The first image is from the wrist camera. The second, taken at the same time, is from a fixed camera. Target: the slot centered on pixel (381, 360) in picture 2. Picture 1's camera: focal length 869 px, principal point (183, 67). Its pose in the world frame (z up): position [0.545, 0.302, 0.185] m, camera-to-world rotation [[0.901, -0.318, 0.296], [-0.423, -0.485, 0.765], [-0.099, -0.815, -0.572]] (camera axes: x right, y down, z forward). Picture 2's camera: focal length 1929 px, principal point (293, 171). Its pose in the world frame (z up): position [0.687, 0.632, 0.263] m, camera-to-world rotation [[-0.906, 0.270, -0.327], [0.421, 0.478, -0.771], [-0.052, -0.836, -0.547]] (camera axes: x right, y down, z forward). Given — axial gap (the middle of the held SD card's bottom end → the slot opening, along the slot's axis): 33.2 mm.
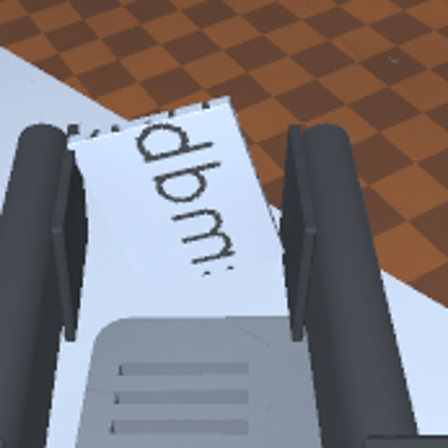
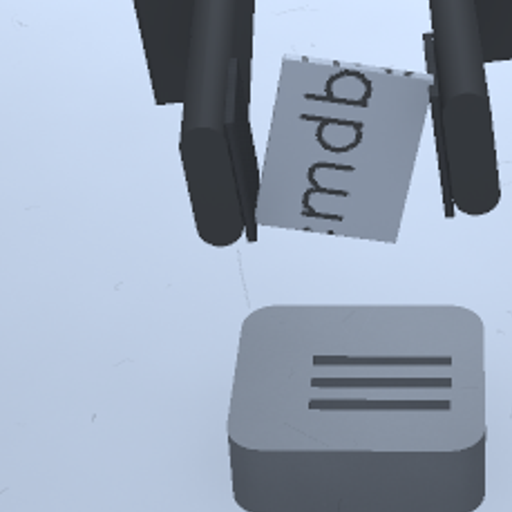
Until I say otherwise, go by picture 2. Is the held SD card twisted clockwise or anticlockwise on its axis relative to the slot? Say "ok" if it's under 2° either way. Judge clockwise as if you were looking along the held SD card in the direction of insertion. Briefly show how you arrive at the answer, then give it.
Across its leading end, its midline runs from (253, 221) to (395, 240)
Matched to the slot, that would run from (253, 218) to (395, 243)
So it's rolled about 4° anticlockwise
So: anticlockwise
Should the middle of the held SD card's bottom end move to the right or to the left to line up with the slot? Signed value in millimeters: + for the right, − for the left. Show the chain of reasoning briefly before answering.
Leading end at (324, 230), slot at (381, 360)
Gap along the axis ≈ 33.2 mm
Pushed straight in, it lands at (332, 385)
Its miss has a component of 50.0 px to the left
Scale that way ≈ 5.64 px/mm
Offset = 50.0 / 5.64 = 8.9 mm
So: 8.9
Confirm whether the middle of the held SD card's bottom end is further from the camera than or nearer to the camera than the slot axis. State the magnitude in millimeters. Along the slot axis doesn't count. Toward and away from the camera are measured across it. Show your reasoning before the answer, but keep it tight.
Picture 2: leading end at (324, 230), slot at (381, 360)
Picture 1: leading end at (212, 269), slot at (179, 427)
Let g be the gap along the axis, d the offset away from picture 2's camera, and s the offset to the right in picture 2
s ≈ -8.9 mm
In picture 2 it looks 21.8 mm out along the axis: 0.78 g + 0.63 d + 0.01 s = 21.8
In picture 1 it looks 22.0 mm out along the axis: 0.54 g - 0.83 d + 0.13 s = 22.0
Solving: g = 33.2 mm, d = -6.3 mm
So: nearer, 6.3 mm
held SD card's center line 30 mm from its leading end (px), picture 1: (151, 130)
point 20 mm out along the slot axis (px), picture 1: (166, 356)
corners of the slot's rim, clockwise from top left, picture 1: (111, 419), (248, 420), (248, 434), (109, 434)
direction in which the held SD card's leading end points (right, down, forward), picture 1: [0.31, 0.78, 0.55]
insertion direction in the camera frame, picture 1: [0.10, 0.81, 0.57]
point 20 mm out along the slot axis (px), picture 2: (378, 270)
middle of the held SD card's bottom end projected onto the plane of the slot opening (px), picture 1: (227, 393)
